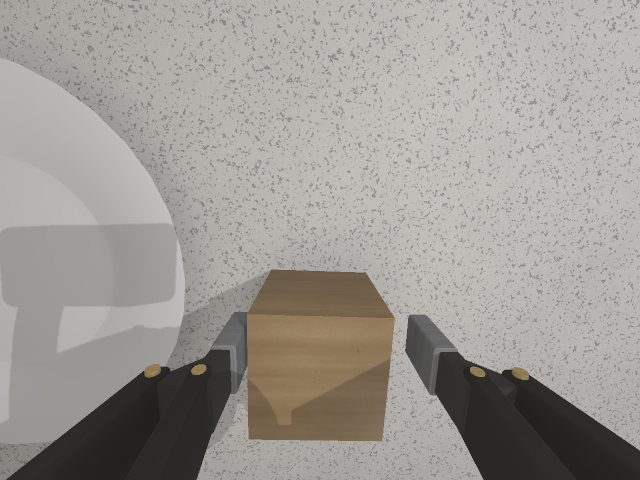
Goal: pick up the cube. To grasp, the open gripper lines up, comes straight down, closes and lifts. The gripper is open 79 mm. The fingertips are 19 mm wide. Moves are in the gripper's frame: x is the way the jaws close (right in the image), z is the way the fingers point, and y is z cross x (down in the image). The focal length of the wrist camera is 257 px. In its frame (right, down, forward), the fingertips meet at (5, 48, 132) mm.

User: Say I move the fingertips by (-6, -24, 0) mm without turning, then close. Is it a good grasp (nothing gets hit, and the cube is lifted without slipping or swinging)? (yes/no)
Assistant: yes
